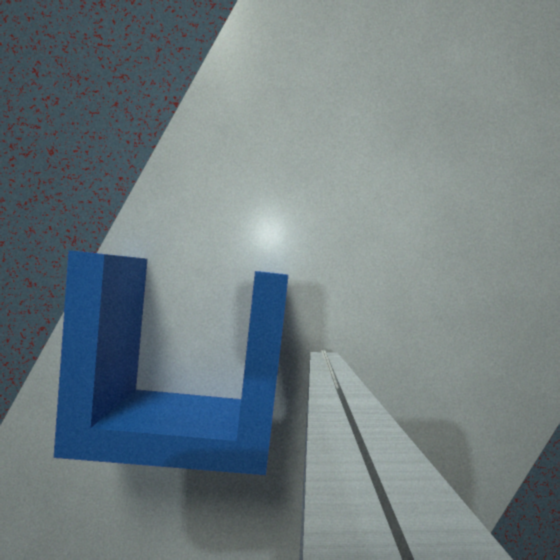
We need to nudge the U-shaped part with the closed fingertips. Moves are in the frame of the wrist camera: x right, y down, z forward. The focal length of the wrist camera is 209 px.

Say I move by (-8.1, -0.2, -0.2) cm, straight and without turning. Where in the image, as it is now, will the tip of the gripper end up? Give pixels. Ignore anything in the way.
(175, 359)

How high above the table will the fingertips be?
0.9 cm

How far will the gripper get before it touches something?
About 1.5 cm
